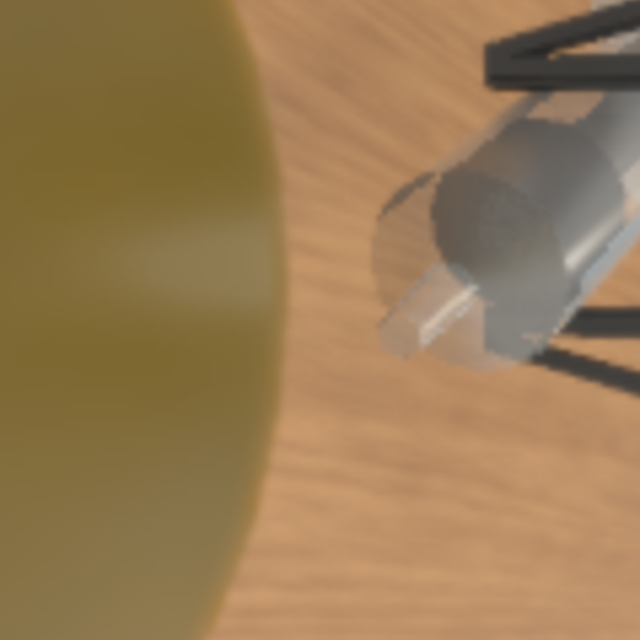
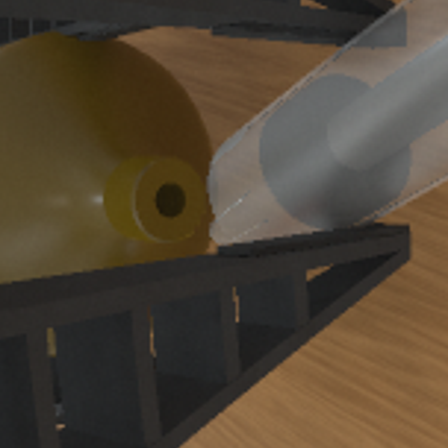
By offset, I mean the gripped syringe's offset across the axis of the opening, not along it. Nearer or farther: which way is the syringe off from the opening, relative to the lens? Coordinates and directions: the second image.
Nearer
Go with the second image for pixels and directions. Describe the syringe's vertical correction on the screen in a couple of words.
Move it up
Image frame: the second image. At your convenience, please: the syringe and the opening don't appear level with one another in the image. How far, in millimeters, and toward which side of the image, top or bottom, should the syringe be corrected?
Toward the top, 3.3 mm
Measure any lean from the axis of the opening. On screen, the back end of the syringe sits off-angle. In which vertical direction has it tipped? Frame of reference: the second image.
Up
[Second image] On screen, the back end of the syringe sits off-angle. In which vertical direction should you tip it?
Down
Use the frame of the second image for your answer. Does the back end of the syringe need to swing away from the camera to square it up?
Yes
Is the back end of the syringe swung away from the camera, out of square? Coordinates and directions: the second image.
No
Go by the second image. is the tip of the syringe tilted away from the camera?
yes
